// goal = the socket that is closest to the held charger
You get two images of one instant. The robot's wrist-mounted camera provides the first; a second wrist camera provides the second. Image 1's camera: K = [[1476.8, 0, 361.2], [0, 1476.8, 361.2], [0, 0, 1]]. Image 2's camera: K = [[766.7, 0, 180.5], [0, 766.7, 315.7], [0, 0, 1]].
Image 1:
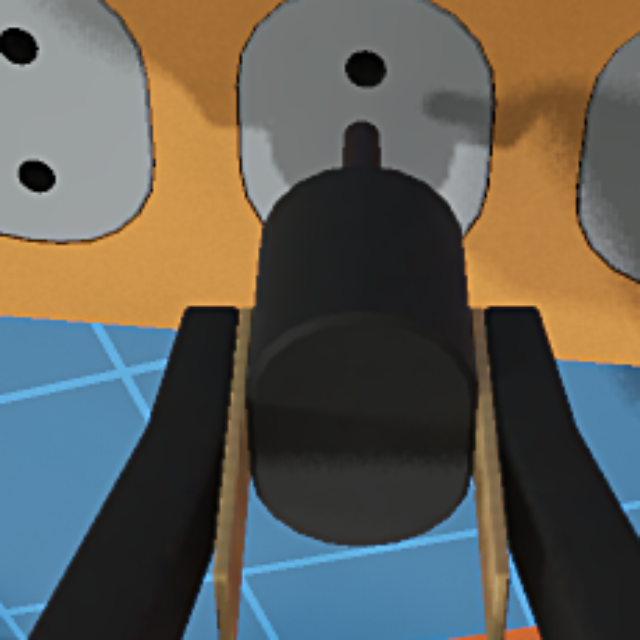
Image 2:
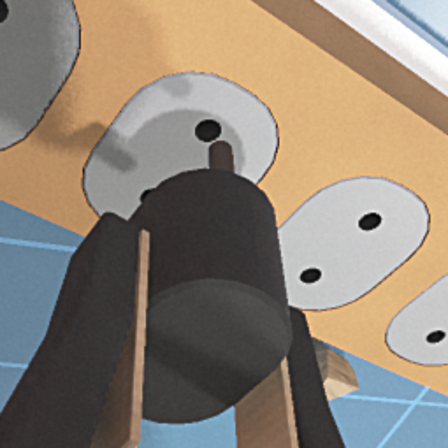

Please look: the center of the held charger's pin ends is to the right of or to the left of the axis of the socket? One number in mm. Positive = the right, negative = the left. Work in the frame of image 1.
1.3
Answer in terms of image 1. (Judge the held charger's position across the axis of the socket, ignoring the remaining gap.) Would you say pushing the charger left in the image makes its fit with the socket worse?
No
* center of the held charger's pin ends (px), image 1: [361, 202]
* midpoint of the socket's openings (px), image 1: [364, 136]
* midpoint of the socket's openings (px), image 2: [179, 165]
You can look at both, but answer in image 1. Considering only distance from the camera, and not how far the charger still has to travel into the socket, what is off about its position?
It is too far from the camera
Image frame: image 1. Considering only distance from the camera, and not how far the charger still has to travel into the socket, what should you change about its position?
Move it closer to the camera
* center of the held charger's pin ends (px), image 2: [189, 186]
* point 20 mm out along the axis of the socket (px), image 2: [188, 234]
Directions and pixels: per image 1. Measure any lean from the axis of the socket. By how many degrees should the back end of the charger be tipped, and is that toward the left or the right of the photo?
6°, toward the left.
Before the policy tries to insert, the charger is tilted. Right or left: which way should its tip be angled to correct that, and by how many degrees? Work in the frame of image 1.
Right, 6 degrees
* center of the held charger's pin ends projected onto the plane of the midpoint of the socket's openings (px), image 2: [185, 152]
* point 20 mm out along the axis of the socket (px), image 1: [346, 224]
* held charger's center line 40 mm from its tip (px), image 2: [192, 344]
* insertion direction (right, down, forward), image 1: [0.10, -0.63, 0.77]
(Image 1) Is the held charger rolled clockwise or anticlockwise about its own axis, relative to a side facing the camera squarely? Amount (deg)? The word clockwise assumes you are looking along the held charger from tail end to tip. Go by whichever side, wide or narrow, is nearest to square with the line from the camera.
0°
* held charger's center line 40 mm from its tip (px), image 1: [361, 419]
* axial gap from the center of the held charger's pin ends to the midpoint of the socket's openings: 10.3 mm
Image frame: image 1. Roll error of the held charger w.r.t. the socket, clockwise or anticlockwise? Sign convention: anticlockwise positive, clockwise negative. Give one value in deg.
1
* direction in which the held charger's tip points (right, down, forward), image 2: [0.00, -0.70, 0.71]
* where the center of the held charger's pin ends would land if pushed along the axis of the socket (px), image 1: [370, 158]
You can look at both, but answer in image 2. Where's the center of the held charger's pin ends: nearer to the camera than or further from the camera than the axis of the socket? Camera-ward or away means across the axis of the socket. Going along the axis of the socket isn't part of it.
nearer
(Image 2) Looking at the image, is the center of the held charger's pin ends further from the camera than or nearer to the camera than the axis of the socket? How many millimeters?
nearer, 2.8 mm
